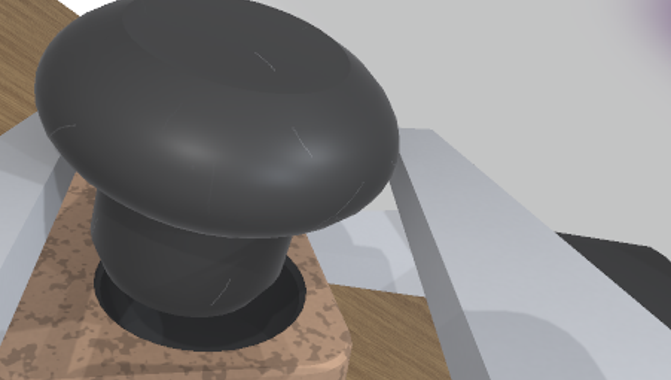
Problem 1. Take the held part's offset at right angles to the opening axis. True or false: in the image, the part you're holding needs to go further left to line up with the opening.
False
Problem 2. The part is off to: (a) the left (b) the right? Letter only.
a
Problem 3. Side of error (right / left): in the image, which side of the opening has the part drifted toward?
Left
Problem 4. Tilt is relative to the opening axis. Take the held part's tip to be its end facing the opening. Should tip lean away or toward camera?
toward
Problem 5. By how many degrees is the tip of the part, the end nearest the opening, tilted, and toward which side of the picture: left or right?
8° to the left
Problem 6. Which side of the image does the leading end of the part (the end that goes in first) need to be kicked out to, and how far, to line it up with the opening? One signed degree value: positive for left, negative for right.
-8°
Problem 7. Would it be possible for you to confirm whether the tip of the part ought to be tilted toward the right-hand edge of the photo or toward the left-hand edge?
It ought to be tilted toward the right-hand edge.
